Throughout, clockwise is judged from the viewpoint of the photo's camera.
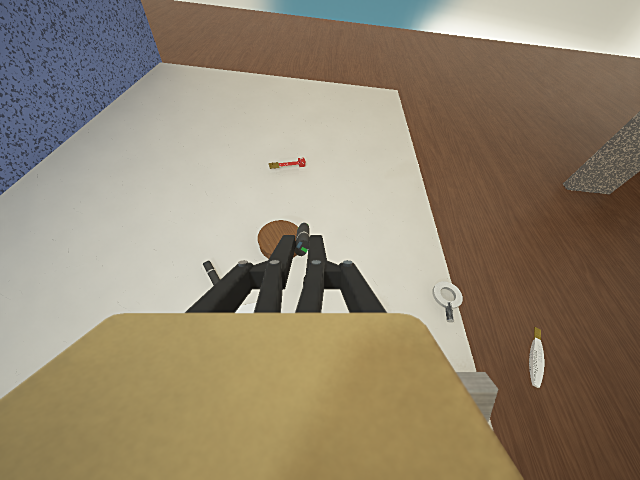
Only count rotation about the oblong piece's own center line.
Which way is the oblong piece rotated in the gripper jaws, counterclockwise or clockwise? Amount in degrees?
30° clockwise
